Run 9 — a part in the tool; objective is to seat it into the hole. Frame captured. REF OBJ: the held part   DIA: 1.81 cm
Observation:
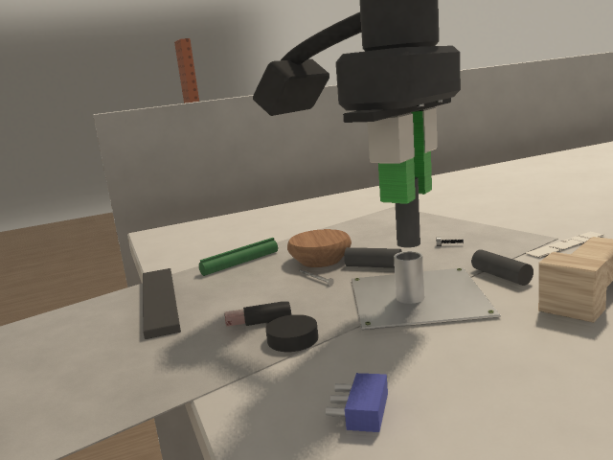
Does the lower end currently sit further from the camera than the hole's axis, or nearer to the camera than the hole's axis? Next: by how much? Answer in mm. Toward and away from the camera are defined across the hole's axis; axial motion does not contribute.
Hard to tell from this view: somewhere between 4 mm nearer and 7 mm further. I'd look again from closer, or from another side.
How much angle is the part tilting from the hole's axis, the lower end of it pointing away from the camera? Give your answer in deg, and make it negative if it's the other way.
-1
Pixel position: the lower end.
[408, 244]
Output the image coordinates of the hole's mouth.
[408, 255]
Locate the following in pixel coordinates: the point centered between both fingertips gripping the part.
[406, 196]
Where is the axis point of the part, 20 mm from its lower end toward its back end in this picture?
[407, 219]
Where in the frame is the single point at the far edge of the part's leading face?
[408, 240]
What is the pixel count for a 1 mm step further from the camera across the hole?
0.4
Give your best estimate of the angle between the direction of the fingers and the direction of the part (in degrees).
0°
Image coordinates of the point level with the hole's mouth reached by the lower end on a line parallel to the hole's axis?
[409, 256]
